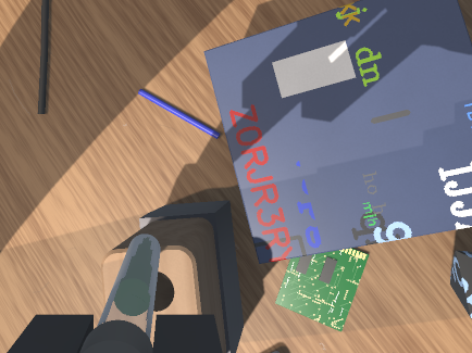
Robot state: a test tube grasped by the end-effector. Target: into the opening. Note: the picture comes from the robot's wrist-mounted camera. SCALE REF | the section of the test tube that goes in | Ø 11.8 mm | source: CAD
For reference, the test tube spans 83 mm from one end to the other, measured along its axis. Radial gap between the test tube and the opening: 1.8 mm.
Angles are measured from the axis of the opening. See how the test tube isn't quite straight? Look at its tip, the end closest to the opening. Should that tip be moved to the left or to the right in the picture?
Right
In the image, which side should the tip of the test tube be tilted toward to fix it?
Right
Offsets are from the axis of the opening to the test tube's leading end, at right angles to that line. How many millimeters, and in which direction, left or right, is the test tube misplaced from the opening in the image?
2.7 mm, left
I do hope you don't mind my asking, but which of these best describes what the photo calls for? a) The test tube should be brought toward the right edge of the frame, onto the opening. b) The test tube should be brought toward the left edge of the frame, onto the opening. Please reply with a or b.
a
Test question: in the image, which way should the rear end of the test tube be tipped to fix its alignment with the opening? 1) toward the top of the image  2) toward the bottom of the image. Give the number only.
1
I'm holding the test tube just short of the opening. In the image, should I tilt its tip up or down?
Down
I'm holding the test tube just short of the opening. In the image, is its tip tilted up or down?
Up
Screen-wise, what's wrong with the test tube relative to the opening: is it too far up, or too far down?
It's too far up on the screen.
